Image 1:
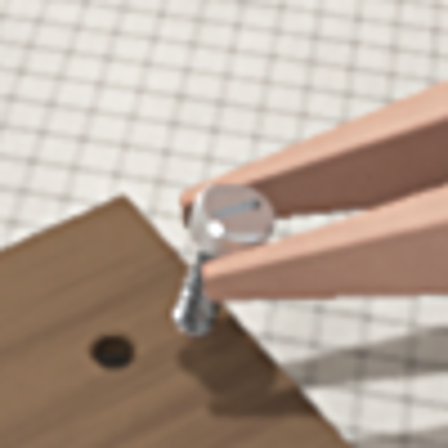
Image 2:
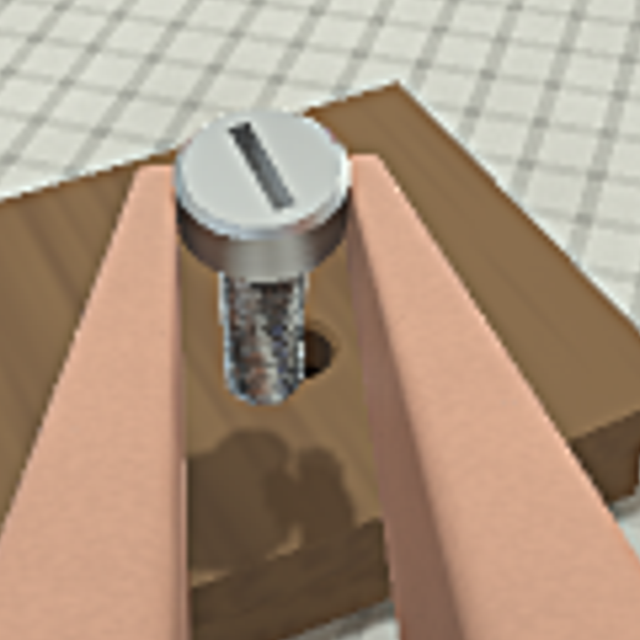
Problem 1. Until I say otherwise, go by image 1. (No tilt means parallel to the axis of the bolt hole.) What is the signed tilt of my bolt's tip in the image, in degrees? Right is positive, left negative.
-11°

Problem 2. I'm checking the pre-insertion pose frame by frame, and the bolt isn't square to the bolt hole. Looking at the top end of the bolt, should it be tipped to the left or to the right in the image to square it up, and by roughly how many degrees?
To the left, about 11°

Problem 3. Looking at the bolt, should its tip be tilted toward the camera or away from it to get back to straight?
away

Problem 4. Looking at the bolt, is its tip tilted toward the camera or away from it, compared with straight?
toward

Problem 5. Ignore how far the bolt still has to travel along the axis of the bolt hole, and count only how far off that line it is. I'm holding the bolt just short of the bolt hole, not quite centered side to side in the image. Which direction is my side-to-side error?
Rightward.

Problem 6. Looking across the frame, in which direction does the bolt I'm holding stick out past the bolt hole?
To the right.
